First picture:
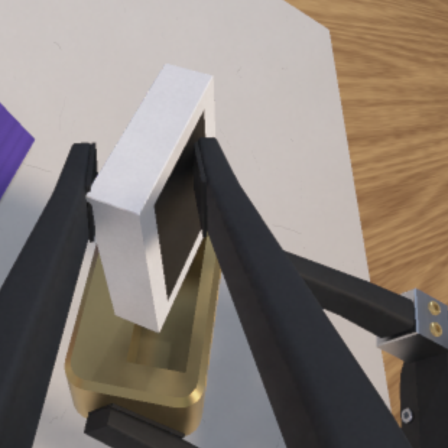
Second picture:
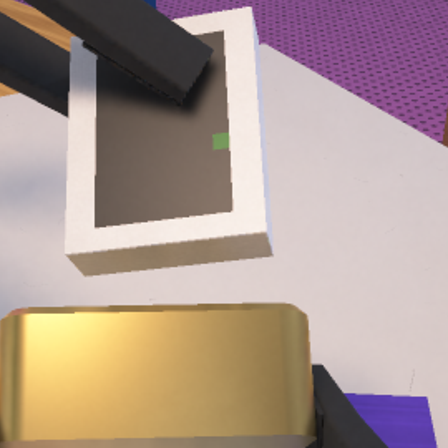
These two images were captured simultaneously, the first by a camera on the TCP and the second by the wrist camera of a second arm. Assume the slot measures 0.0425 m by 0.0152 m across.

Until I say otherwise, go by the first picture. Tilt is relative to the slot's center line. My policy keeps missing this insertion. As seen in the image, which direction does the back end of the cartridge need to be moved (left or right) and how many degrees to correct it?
Right, 4 degrees
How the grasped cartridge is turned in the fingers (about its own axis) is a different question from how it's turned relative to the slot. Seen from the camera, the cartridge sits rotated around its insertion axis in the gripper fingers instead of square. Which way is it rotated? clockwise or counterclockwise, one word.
clockwise
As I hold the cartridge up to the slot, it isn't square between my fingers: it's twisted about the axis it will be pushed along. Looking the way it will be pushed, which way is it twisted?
Clockwise
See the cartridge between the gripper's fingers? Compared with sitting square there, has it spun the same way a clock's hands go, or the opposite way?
It has spun the same way as a clock's hands, by 27°.
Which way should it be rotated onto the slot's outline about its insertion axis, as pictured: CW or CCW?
CCW
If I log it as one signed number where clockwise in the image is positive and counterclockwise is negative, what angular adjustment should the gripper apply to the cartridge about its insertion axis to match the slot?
-14°
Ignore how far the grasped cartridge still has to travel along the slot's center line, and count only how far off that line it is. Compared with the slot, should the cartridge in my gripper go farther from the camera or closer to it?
It should go closer to the camera.
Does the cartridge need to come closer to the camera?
Yes.
